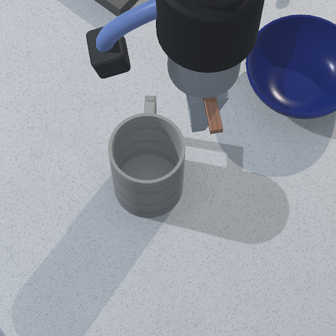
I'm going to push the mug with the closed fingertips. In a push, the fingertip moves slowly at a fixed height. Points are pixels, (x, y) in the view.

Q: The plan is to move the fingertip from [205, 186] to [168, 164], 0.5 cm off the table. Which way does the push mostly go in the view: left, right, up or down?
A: left

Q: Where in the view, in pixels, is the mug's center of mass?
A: [148, 164]

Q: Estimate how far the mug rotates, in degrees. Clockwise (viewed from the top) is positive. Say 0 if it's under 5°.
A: -24
